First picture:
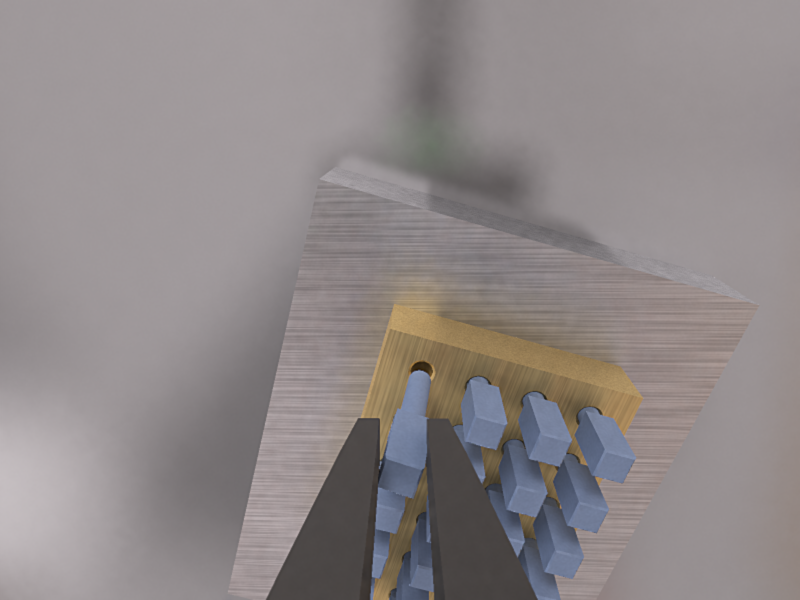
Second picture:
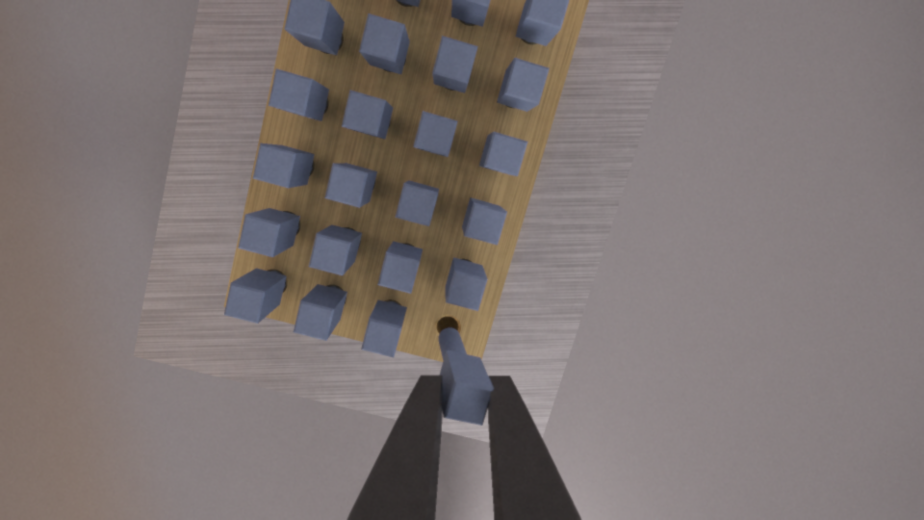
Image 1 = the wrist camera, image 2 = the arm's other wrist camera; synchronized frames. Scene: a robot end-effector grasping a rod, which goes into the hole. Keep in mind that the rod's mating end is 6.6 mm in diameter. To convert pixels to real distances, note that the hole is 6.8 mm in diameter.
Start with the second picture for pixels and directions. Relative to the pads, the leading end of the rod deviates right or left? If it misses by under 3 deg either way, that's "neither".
Left
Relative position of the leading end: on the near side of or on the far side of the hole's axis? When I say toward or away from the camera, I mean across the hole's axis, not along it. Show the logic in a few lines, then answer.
The second picture: leading end at x=449, y=338, hole at x=447, y=327
The first picture: leading end at x=419, y=380, hole at x=421, y=372
Let g be the gap along the axis, d the offset away from the second picture's camera, and s the offset to the right in the second picture
s ≈ 0.5 mm
In the second picture it looks 3.3 mm out along the axis: 0.3 g + 0.95 d = 3.3
In the first picture it looks 2.5 mm out along the axis: 0.47 g - 0.88 d + 0.02 s = 2.5
Solving: g = 7.4 mm, d = 1.1 mm
Final answer: Far side
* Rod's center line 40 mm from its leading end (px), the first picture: x=401, y=466
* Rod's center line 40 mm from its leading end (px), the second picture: x=466, y=395
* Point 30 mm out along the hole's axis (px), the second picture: x=448, y=363
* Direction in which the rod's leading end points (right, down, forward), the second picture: [-0.12, -0.17, 0.98]
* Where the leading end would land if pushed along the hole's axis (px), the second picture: x=449, y=330
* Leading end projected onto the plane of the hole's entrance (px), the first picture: x=420, y=369
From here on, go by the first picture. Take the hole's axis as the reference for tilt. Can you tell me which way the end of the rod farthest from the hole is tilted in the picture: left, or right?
Left
